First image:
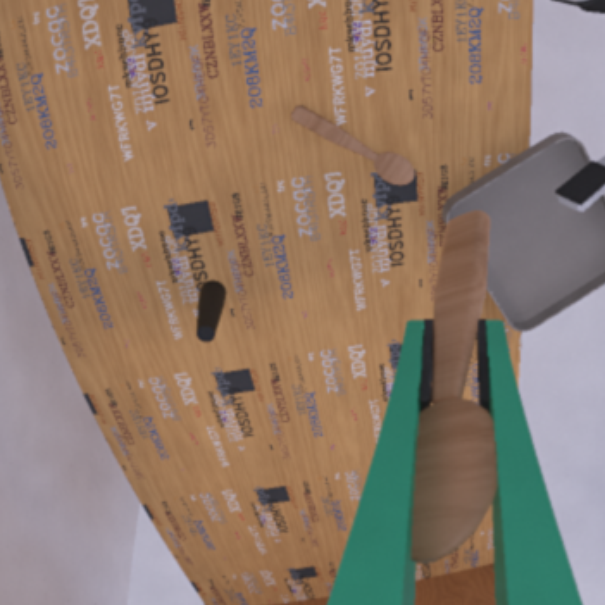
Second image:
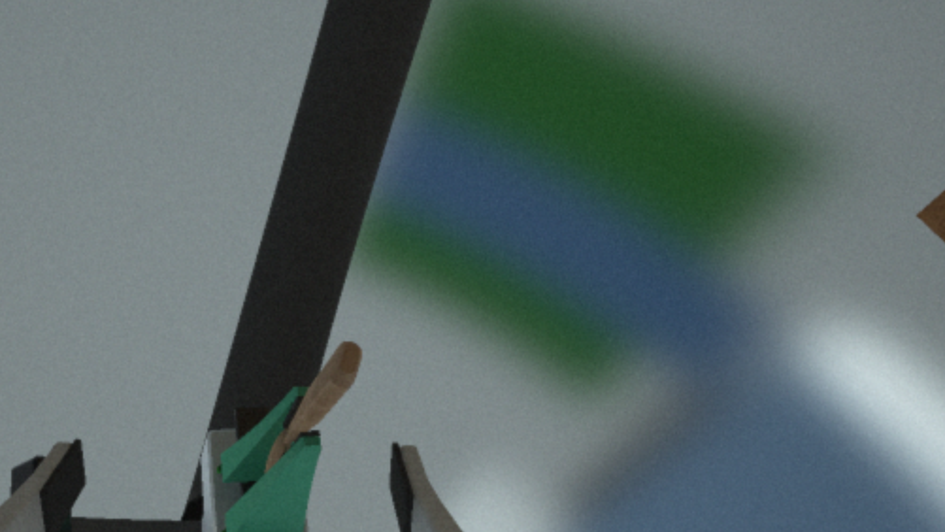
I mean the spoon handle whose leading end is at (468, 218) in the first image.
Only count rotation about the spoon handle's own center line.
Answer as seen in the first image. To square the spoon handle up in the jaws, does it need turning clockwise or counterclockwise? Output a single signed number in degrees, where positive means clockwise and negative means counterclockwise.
24
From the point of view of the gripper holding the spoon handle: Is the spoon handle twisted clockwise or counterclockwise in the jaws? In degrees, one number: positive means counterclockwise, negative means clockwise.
24
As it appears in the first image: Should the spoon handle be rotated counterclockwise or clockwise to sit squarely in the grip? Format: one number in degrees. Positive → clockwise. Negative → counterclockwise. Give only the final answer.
24
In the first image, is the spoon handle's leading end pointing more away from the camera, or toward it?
away
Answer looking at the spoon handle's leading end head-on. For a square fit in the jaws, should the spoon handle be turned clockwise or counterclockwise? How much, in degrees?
counterclockwise, 24°
